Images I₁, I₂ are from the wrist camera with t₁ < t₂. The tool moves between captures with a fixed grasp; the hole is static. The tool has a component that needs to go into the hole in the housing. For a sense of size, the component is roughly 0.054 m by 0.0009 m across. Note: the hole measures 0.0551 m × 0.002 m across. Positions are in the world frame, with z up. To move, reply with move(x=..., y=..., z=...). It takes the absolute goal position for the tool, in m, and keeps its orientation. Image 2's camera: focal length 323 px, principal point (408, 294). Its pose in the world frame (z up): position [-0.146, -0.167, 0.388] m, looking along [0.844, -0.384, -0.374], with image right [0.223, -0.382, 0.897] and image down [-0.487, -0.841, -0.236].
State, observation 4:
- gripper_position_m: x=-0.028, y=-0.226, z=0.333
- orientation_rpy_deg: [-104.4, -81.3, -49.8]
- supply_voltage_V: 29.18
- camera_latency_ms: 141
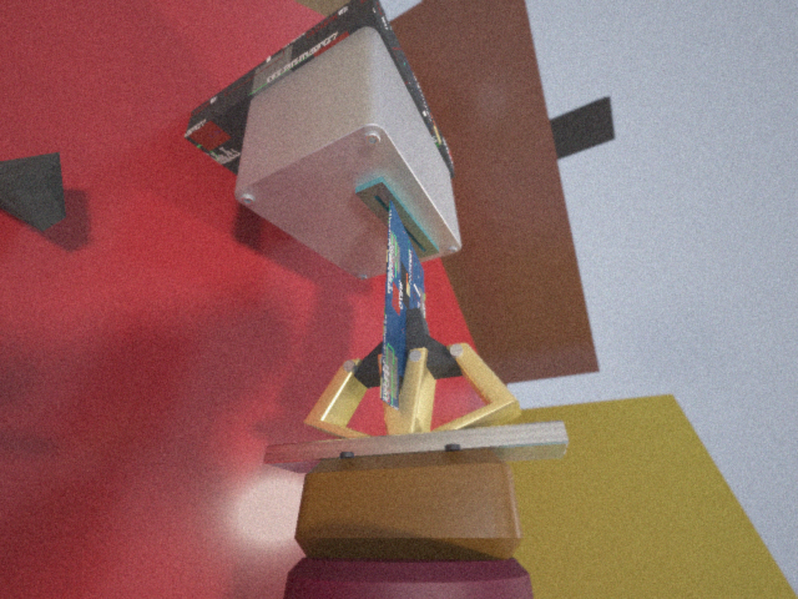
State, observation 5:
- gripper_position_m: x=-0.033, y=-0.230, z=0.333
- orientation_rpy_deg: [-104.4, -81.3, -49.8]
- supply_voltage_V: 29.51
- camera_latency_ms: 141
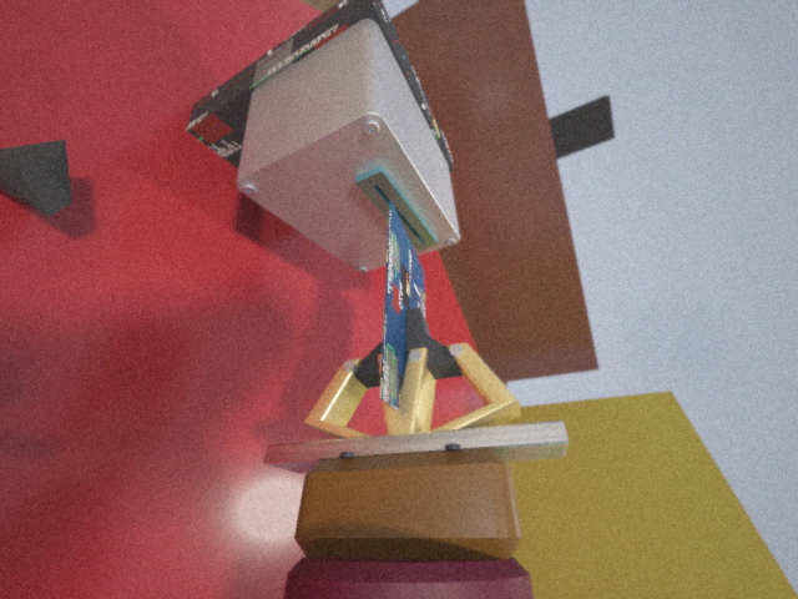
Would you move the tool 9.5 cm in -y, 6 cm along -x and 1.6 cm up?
move(x=-0.093, y=-0.325, z=0.349)
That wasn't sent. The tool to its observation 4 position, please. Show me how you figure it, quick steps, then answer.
Now at x=-0.033, y=-0.230, z=0.333
Move by x=0.005, y=0.004, z=0.000
x: -0.033 + 0.005 = -0.028
y: -0.230 + 0.004 = -0.226
z: 0.333 + 0.000 = 0.333
Answer: move(x=-0.028, y=-0.226, z=0.333)
